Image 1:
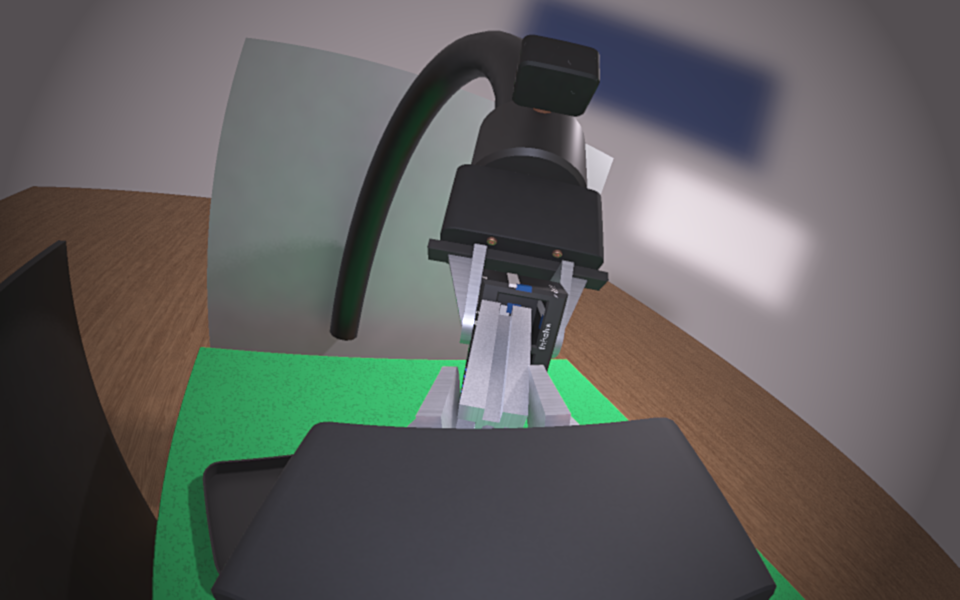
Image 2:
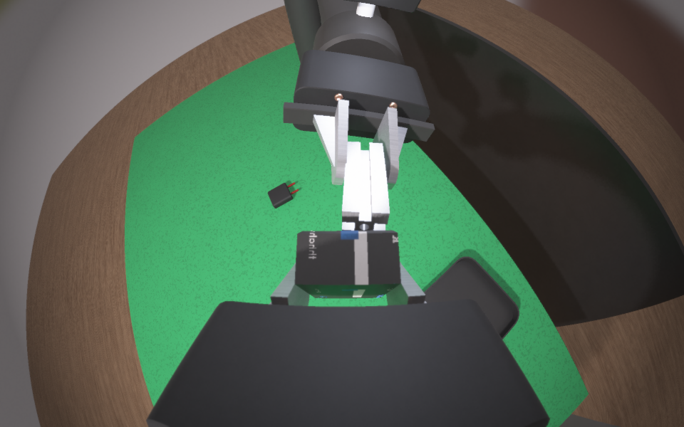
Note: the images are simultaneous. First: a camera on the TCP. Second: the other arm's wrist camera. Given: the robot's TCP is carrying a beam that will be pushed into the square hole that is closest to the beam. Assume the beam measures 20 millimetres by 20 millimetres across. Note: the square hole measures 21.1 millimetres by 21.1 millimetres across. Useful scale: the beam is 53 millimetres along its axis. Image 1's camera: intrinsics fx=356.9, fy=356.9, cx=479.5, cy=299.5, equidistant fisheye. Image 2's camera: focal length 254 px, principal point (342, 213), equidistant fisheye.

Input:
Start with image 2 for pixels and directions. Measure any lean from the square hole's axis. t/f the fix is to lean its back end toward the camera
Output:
true
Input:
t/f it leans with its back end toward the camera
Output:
false
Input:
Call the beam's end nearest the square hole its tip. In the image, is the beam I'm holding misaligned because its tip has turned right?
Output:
No
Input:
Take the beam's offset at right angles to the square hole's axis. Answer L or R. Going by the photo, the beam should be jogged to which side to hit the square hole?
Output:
L
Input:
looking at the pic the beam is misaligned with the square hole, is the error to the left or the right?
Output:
to the right
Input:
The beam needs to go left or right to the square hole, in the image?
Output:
Left
